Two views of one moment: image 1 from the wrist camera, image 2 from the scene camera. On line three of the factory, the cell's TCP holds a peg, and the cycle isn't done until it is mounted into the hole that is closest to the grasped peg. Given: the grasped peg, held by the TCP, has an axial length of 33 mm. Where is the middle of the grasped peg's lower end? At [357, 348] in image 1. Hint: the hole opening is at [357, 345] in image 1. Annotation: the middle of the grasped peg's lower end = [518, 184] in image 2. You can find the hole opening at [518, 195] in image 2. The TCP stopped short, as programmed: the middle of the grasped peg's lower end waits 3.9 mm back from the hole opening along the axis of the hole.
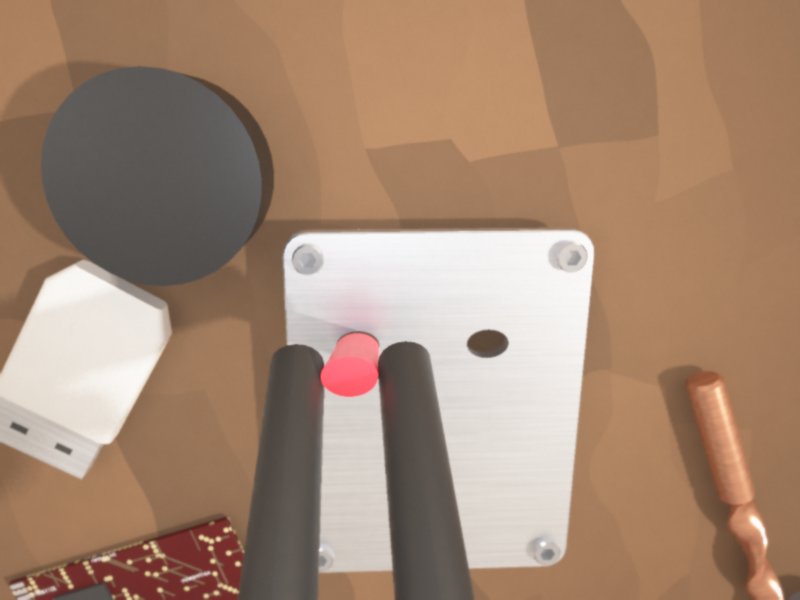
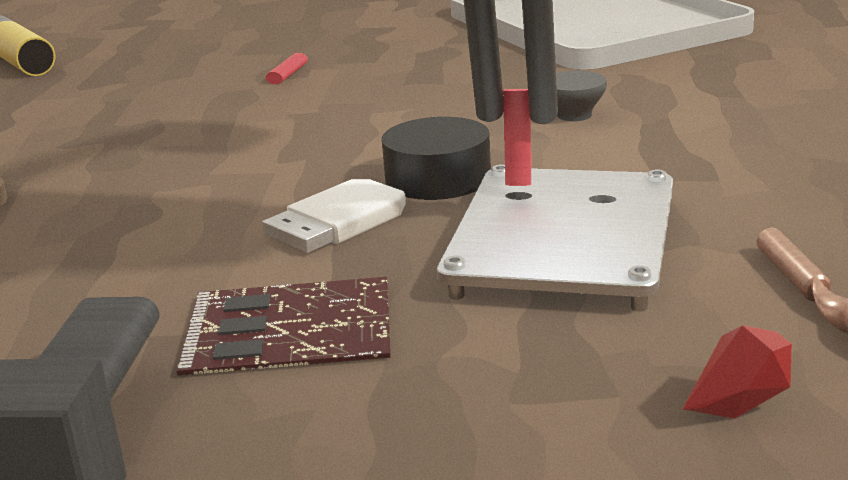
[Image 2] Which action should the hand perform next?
Tilt the peg's back end 13° to the near side, pivoting on its tip. Move the peg 1 mm to the near side. Then slide it straight in.
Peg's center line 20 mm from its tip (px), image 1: [353, 363]
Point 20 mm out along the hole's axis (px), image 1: [357, 382]
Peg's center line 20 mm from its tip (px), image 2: [517, 127]
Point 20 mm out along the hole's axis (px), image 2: [516, 141]
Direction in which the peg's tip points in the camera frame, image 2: [0.04, 0.98, 0.22]
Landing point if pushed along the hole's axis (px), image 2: [518, 194]
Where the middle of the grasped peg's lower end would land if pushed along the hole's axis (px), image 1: [357, 342]
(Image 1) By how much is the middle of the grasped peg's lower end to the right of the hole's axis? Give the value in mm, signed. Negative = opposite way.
0
